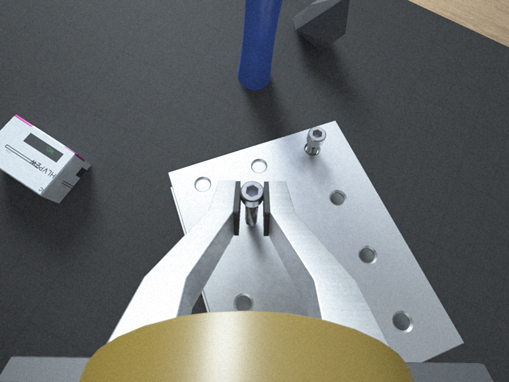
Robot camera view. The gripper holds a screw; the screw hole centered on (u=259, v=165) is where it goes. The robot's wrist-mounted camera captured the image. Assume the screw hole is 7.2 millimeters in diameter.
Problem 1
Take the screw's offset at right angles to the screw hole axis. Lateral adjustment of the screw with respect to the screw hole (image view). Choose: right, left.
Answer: Right
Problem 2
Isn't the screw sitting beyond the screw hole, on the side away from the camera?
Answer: No
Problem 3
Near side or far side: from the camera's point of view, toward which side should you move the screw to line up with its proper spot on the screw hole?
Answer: Far side
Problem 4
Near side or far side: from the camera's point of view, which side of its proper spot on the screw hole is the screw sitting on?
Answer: Near side
